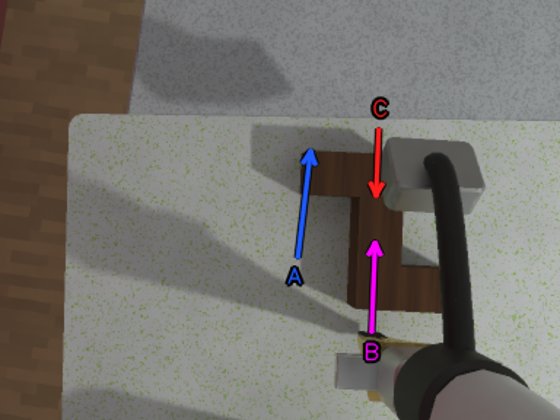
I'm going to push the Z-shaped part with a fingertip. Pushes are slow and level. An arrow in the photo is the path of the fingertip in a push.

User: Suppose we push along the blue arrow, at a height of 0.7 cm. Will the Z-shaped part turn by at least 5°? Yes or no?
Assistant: Yes
